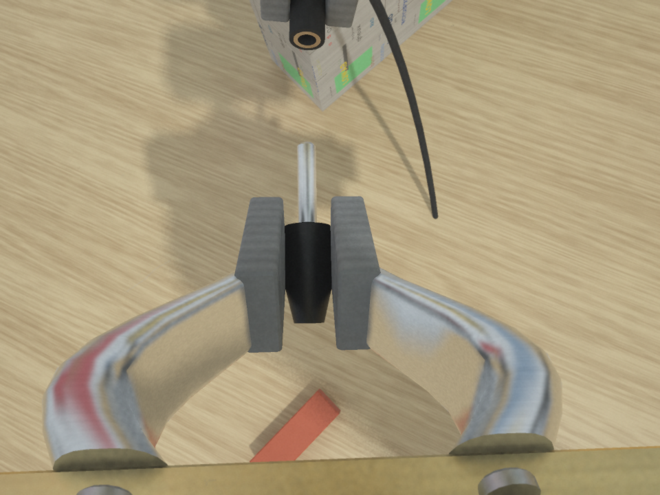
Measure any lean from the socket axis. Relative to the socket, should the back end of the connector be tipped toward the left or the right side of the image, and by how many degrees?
Toward the left side, 2 degrees
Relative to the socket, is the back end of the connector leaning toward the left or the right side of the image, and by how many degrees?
Toward the right side, 2 degrees
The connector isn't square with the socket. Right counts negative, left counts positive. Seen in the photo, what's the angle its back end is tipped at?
-2°
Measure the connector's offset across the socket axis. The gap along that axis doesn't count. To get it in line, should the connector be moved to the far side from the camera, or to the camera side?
To the far side from the camera, 2.1 mm.
